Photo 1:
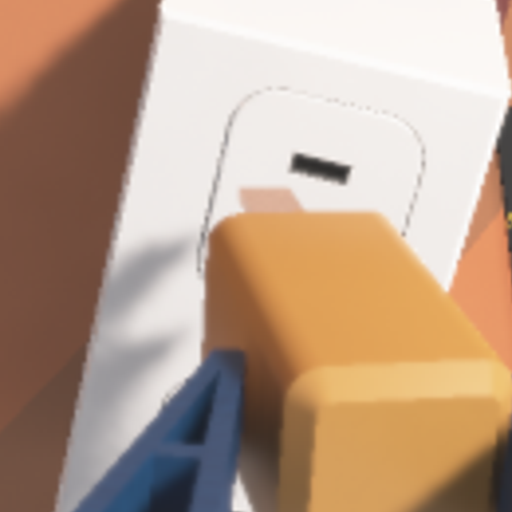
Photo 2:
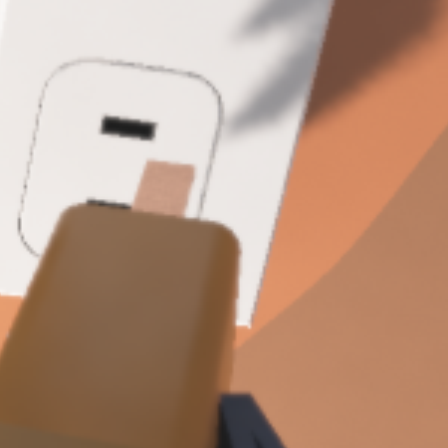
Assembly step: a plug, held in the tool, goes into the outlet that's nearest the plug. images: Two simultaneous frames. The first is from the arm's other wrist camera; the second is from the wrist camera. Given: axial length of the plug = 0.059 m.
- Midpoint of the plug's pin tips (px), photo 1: (259, 240)
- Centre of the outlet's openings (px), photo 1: (308, 212)
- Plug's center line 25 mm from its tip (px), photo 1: (308, 326)
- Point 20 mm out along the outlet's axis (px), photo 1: (299, 285)
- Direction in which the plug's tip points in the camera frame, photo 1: [-0.20, -0.35, 0.92]
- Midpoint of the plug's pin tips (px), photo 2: (169, 208)
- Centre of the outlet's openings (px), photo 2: (119, 170)
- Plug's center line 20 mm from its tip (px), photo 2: (144, 297)
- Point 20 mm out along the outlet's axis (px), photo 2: (137, 240)
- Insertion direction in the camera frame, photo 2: [-0.04, -0.28, 0.96]
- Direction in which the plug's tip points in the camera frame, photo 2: [0.25, -0.34, 0.91]
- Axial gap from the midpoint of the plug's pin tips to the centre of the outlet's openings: 10.4 mm
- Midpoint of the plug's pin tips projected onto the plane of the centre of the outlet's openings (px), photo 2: (158, 173)
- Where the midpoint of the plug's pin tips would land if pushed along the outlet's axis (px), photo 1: (266, 204)
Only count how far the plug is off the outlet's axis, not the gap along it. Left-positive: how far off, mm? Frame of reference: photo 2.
-5.1 mm
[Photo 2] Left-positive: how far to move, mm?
5.1 mm
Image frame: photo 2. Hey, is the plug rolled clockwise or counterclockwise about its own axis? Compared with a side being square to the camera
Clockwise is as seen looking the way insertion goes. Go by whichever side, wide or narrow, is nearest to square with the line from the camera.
Counterclockwise
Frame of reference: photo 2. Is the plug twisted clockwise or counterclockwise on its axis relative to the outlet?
Counterclockwise
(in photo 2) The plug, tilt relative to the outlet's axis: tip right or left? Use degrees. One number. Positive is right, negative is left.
+17
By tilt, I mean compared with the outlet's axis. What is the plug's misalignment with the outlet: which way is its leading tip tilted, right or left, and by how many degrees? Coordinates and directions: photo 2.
Right, 17 degrees
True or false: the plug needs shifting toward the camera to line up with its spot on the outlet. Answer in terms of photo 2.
True
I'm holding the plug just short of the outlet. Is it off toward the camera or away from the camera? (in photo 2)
It's off away from the camera.
